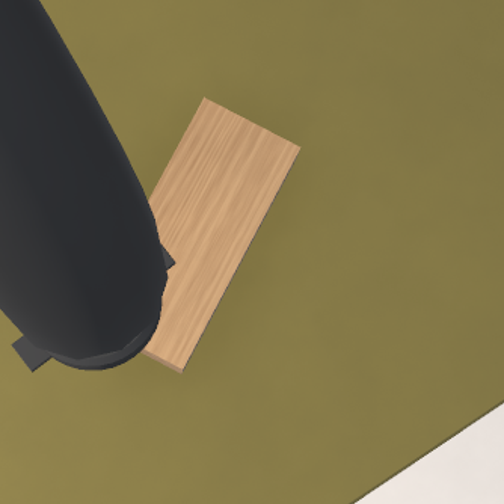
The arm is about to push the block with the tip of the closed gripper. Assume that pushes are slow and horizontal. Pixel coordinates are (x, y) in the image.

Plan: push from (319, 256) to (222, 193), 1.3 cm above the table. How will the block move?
It slides, and turns counterclockwise by about 25° (seen from above).
